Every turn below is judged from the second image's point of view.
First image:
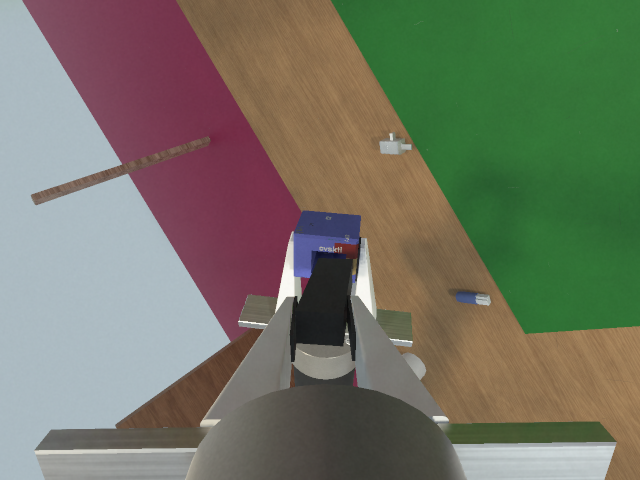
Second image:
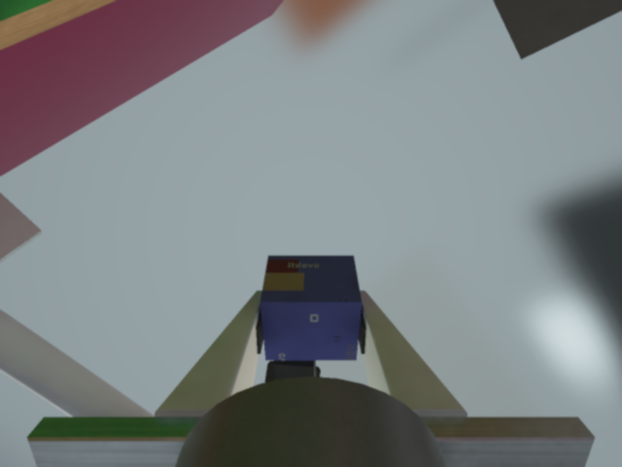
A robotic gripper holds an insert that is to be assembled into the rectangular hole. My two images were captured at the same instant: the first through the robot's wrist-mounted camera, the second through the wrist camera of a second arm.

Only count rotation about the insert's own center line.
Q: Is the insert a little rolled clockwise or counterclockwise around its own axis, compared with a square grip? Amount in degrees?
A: 0.6° counterclockwise
